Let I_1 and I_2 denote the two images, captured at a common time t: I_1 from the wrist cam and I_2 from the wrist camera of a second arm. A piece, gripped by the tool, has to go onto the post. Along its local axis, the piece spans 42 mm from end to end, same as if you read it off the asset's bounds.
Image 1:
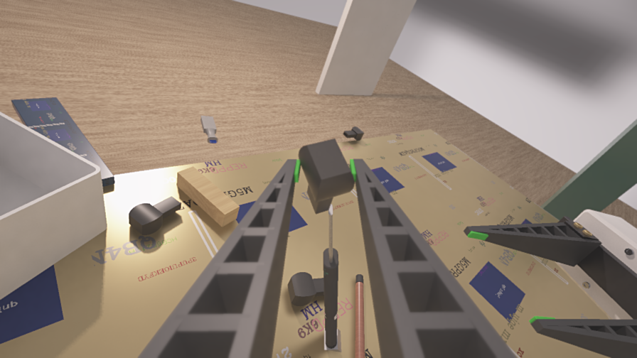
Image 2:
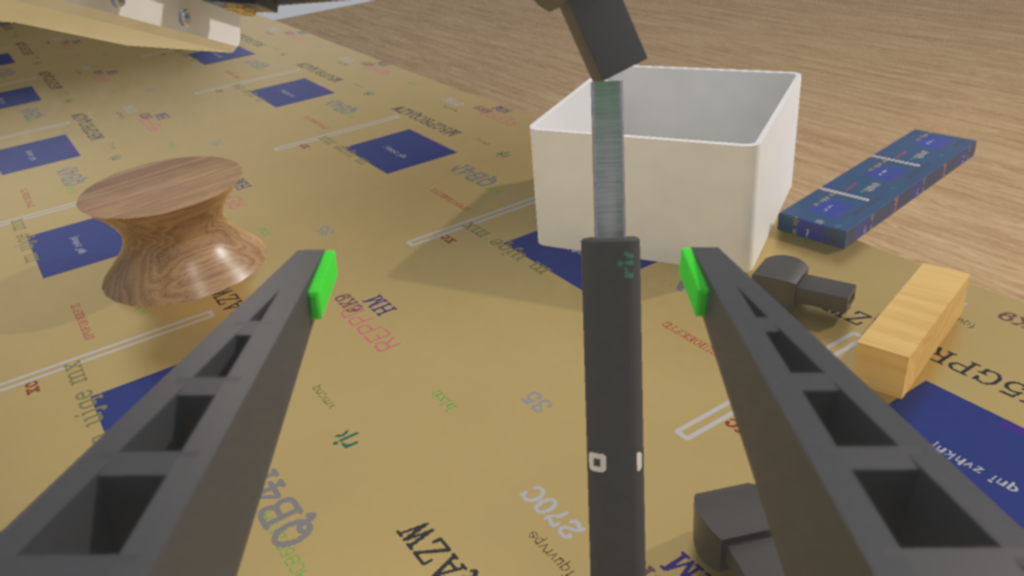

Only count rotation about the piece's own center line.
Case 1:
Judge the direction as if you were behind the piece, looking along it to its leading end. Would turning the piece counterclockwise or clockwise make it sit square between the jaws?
clockwise

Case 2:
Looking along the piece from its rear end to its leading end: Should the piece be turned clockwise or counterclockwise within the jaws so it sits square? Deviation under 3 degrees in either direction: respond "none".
clockwise

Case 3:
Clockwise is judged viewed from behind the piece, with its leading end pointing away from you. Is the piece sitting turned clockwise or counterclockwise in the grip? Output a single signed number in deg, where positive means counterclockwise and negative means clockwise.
21
